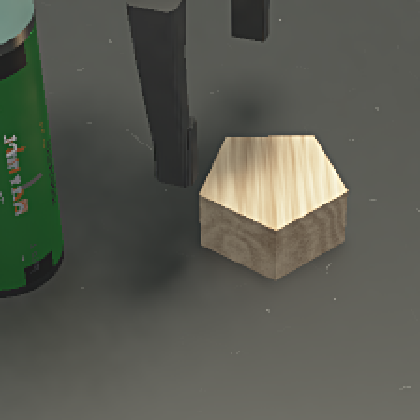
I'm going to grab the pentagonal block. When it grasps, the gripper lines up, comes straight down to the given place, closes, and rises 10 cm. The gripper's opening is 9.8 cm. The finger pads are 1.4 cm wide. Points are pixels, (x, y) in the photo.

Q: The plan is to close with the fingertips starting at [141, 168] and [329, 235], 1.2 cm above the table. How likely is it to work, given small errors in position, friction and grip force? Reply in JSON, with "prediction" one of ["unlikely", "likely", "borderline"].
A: {"prediction": "borderline"}
